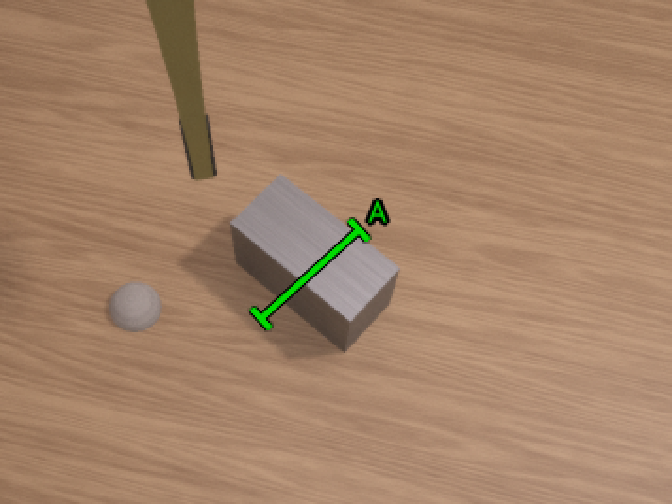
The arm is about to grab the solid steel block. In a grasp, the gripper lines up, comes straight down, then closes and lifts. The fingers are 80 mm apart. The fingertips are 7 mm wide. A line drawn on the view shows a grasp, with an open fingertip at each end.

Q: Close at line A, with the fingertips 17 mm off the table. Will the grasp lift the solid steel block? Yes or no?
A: Yes
